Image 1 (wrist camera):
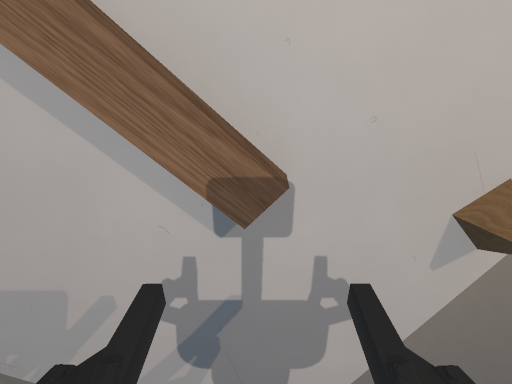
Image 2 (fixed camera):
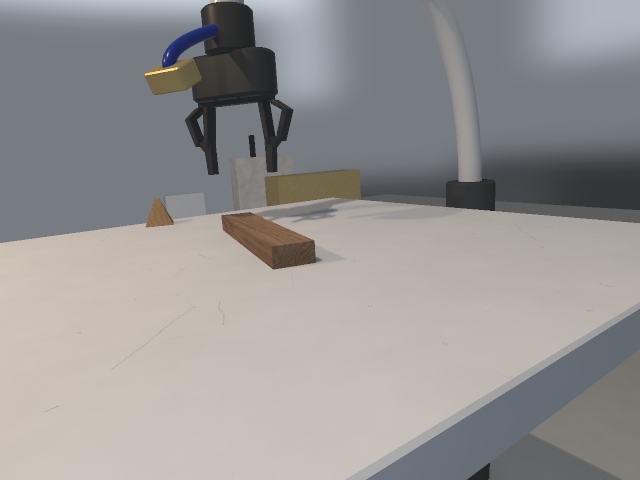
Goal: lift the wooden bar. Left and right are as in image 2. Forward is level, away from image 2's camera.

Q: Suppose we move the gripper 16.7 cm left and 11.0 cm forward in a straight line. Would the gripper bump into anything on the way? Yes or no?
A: No
